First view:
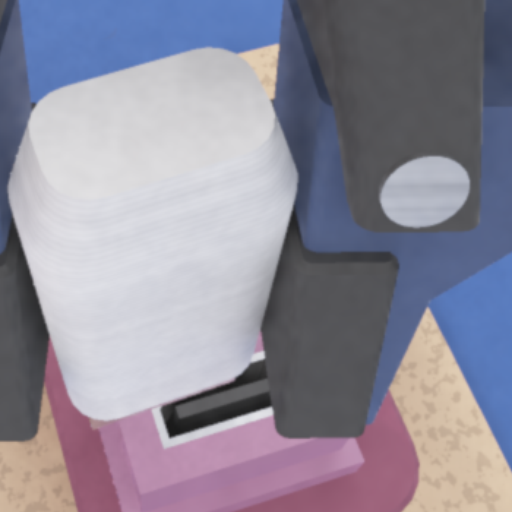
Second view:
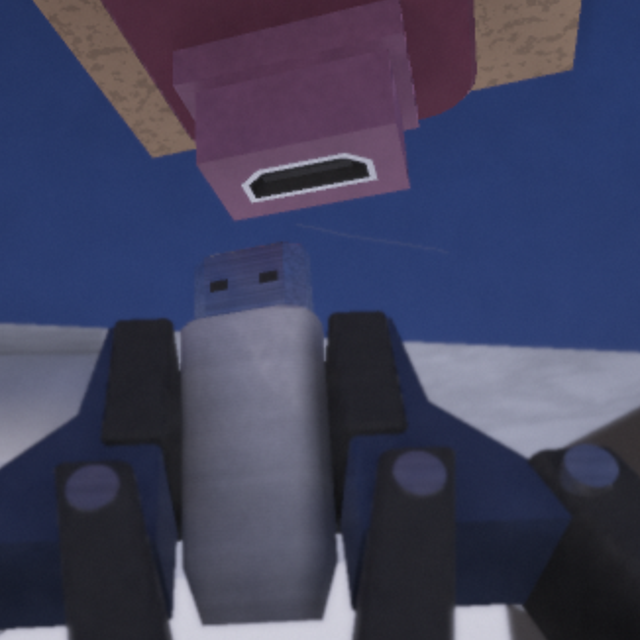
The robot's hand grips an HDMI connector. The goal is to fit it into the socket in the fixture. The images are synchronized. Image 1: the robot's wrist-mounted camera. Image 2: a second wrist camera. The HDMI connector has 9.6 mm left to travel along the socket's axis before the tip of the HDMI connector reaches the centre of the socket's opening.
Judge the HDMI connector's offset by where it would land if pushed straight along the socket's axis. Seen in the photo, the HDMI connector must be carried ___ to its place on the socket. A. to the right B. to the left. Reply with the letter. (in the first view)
A
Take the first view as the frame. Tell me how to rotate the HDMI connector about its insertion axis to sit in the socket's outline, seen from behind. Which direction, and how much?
Clockwise, 2 degrees
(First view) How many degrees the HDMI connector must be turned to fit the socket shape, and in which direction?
2° clockwise
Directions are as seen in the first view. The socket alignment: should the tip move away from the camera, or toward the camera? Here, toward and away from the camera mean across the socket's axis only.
Away
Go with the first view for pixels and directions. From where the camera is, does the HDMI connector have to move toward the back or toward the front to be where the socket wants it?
back
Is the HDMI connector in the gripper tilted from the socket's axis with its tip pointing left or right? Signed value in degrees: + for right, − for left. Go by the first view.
0
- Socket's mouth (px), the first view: (228, 394)
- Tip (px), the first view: (156, 383)
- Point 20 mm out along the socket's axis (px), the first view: (244, 322)
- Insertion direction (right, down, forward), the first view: [0.01, 0.49, 0.87]
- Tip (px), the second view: (248, 256)
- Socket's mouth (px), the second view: (307, 176)
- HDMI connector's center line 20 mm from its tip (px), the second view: (254, 415)
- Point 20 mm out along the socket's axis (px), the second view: (317, 328)
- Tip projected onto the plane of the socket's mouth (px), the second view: (246, 186)
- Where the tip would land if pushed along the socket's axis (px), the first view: (156, 413)
